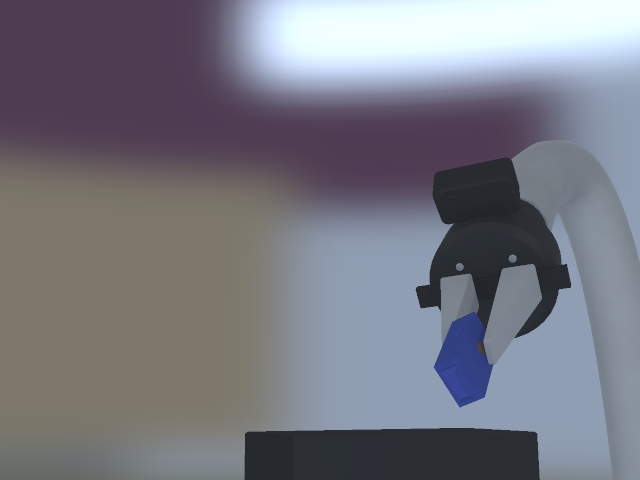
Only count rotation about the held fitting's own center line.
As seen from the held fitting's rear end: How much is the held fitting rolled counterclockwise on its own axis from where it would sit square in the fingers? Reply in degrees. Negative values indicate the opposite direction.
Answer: -18.1
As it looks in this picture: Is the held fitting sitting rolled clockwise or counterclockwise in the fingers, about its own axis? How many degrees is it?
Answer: Counterclockwise, 18.1°
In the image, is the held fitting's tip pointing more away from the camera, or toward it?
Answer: Toward
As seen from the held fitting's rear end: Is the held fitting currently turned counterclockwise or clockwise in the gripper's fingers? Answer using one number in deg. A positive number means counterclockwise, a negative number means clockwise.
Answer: -18.1
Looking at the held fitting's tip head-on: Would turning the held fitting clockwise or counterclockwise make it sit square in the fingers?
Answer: Clockwise
